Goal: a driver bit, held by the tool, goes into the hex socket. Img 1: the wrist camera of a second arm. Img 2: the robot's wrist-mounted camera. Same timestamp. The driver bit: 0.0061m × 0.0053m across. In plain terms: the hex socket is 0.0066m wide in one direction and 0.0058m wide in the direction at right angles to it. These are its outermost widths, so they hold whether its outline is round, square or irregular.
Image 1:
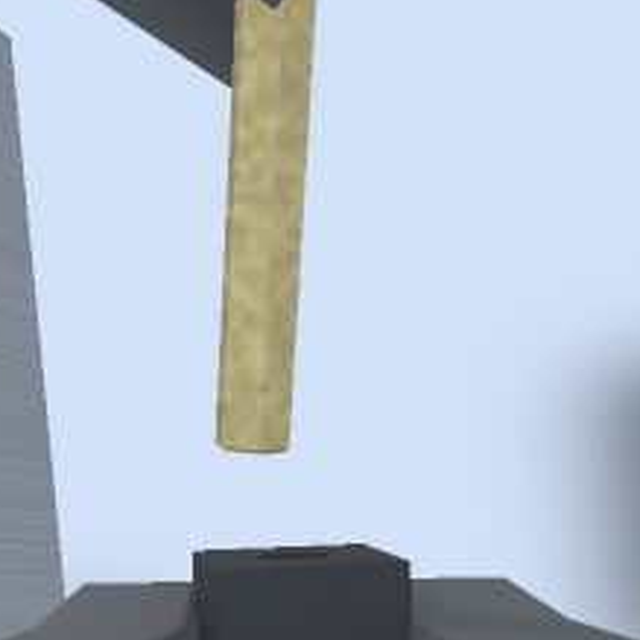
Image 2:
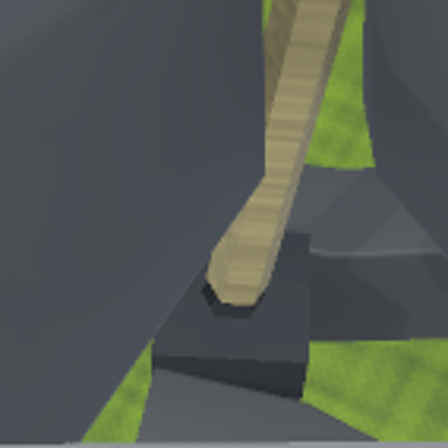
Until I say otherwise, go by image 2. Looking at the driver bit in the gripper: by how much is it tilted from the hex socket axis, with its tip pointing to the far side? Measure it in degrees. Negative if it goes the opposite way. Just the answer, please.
-4
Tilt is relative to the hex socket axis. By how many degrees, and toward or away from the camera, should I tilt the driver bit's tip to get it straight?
4 degrees, away from the camera.
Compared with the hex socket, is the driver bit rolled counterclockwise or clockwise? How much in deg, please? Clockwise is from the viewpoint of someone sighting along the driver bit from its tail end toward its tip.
counterclockwise, 2 degrees
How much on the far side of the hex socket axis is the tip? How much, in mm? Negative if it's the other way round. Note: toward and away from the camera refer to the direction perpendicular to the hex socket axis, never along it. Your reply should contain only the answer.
-3.3
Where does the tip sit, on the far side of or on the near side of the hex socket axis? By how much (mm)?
near side, 3.3 mm
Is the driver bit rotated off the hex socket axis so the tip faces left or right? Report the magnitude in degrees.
left, 5 degrees
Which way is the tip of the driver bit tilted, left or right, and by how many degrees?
Left, 5 degrees
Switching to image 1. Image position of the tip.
[251, 450]
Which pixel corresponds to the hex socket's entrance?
[295, 555]
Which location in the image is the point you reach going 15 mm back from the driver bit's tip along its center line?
[262, 248]
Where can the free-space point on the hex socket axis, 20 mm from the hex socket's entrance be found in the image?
[289, 295]
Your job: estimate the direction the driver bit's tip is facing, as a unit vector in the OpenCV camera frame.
[-0.06, 0.96, 0.27]
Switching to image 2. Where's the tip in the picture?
[237, 282]
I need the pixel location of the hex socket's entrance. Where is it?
[233, 292]
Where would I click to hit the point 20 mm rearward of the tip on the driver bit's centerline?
[269, 159]
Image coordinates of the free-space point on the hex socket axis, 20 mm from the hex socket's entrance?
[243, 188]
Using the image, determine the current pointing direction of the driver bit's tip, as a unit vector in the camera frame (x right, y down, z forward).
[-0.16, 0.67, 0.73]
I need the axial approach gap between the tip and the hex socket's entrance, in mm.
8.4 mm
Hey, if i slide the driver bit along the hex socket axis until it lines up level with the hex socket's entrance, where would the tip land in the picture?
[233, 321]
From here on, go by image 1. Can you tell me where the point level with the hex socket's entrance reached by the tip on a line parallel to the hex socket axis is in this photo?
[254, 557]
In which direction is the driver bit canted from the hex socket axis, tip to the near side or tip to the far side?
far side
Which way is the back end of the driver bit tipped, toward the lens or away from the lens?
Toward the lens
